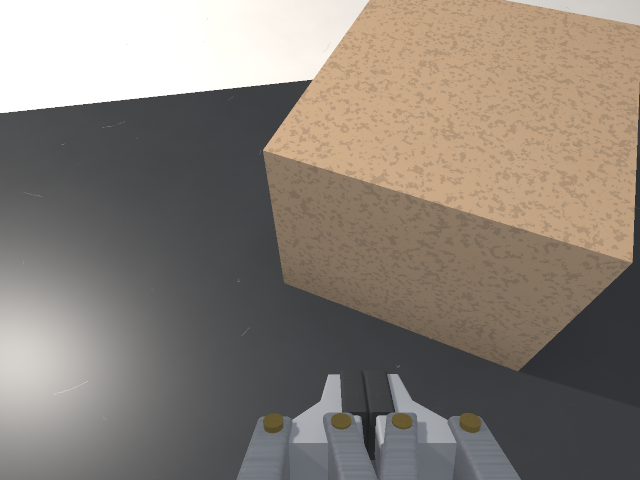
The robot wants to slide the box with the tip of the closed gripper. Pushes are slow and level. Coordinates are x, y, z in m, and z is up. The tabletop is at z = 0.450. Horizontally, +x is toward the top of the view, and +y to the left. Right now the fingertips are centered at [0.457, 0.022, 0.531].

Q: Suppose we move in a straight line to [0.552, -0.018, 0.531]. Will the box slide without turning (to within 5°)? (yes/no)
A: yes
